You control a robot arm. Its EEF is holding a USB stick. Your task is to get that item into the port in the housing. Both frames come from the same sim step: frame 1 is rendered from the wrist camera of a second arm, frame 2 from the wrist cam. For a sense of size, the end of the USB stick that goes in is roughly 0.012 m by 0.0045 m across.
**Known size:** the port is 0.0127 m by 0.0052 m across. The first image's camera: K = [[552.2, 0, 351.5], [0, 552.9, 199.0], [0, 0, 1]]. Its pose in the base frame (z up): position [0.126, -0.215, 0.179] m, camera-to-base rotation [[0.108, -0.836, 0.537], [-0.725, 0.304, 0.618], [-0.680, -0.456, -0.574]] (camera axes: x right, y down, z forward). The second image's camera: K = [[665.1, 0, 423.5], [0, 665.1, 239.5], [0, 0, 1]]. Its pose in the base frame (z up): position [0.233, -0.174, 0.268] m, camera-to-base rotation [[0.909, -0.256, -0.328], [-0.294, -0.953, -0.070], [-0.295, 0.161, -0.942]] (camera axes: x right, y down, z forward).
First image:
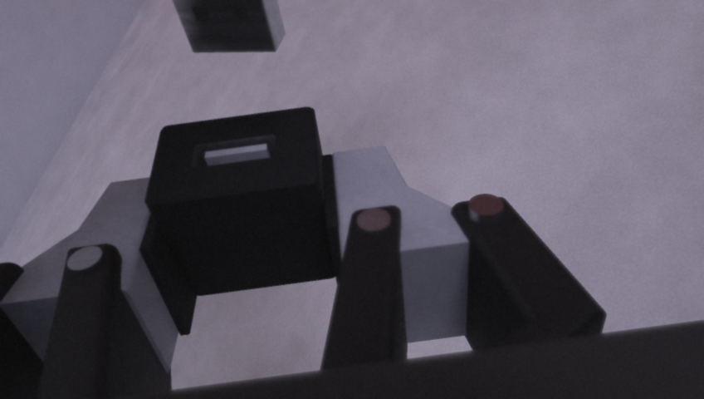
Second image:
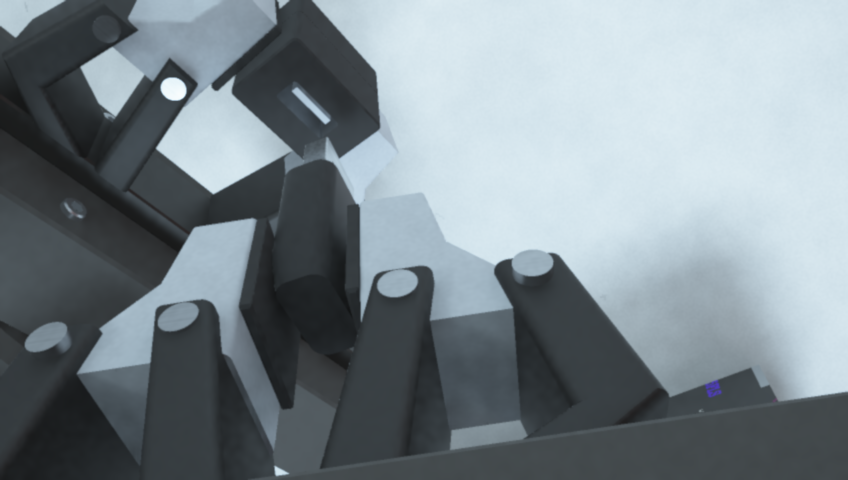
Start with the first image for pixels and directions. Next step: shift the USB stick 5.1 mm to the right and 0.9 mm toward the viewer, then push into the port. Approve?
No. That move goes the wrong way. Swing the USB stick's tail end 2 deg to the right, pivoting on its leading end. Turn it 17 deg anticlockwise, as seen from its tail end. Shift the USB stick 5.1 mm to the left and 0.9 mm toward the viewer. Then slide it straight in.
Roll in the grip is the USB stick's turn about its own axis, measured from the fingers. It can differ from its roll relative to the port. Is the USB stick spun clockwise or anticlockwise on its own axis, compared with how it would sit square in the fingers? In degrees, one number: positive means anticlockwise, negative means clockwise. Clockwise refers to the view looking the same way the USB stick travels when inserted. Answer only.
12
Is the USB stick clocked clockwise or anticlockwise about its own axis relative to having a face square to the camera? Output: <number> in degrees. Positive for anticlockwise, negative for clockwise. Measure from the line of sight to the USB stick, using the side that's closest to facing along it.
-29
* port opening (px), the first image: (234, 150)
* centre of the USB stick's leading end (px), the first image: (239, 44)
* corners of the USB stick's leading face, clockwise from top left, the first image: (205, 36), (286, 34), (276, 53), (192, 54)
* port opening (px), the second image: (308, 110)
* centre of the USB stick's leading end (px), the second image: (330, 167)
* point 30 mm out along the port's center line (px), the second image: (299, 201)
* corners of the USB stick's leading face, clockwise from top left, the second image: (304, 144), (327, 136), (354, 188), (332, 196)
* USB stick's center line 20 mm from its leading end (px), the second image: (325, 232)
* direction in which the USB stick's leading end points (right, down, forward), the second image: [-0.08, -0.61, 0.79]
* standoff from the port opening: 16.5 mm
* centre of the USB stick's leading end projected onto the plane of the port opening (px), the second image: (331, 121)
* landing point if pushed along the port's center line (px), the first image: (265, 138)
